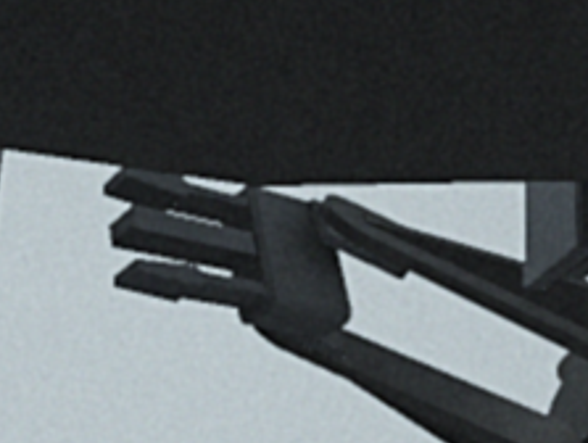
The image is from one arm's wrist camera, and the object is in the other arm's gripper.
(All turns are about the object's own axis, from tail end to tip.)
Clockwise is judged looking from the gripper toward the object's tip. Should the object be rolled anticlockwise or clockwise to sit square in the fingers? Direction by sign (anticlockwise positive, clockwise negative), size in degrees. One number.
-27
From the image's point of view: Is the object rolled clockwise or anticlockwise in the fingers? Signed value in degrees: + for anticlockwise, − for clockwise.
-27
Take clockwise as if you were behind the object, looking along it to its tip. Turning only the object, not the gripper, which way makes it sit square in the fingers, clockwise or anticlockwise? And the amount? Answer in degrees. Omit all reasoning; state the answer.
Clockwise, 27°
